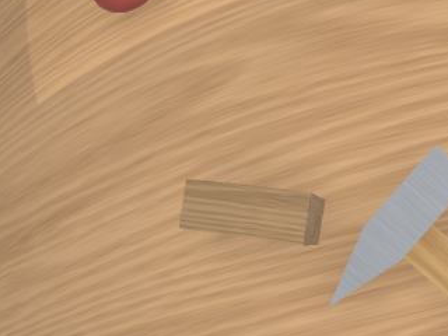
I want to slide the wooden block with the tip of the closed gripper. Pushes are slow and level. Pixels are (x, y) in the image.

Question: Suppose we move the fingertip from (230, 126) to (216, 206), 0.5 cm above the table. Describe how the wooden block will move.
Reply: It slides, and turns counterclockwise by about 30° (seen from above).
